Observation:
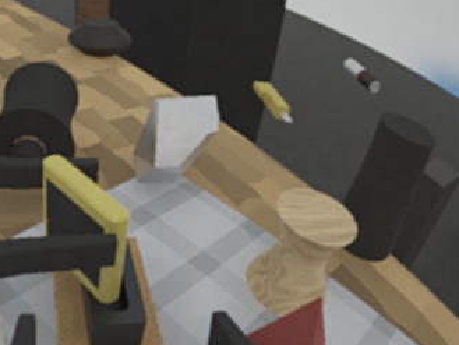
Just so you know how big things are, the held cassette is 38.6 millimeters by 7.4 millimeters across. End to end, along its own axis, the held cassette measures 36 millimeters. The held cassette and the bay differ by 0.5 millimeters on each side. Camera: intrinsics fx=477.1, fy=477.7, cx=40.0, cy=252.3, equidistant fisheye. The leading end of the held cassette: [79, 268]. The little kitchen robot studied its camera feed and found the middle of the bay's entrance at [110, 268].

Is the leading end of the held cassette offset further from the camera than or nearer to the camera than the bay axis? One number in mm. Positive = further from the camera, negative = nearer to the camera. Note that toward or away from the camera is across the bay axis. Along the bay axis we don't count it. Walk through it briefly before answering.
Lower end at [79, 268], bay at [110, 268]
Gap along the axis ≈ 1.2 mm
Pushed straight in, it lands at [79, 270]
Its miss has a component of 4.2 px nearer to the camera
Scale that way ≈ 2.01 px/mm
Offset = 4.2 / 2.01 = 2.1 mm
So: -2.1
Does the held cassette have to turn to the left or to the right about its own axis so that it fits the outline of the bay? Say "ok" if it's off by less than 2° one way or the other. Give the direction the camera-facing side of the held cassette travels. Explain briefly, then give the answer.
Across its lower end, its midline runs from [73, 271] to [85, 264]
Matched to the bay, that would run from [71, 268] to [87, 267]
So it's rolled about 30° to the right
So: left
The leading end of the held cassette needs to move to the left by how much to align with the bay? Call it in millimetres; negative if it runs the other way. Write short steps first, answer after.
Lower end at [79, 268], bay at [110, 268]
Gap along the axis ≈ 1.2 mm
Pushed straight in, it lands at [79, 270]
Its miss has a component of 30.4 px to the left
Scale that way ≈ 2.8 px/mm
Offset = 30.4 / 2.8 = 10.9 mm
So: -10.9
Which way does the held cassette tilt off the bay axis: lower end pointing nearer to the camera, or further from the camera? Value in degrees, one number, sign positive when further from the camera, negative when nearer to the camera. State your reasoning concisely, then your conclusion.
If it were straight, the held cassette would be seen about 44° from end-on
It's seen about 44° from end-on
Its tail end leans 44 - 44 = 0°
So: 0
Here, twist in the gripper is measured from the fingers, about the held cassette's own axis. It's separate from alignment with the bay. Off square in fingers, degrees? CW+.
-30°
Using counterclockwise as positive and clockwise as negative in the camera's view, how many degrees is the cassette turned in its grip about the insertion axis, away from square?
+30°
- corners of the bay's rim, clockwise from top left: [92, 232], [113, 231], [130, 310], [106, 312]
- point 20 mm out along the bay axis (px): [114, 226]
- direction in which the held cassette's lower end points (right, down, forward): [0.02, 0.72, 0.69]
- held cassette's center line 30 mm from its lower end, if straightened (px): [82, 200]
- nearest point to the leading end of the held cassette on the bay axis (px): [110, 266]
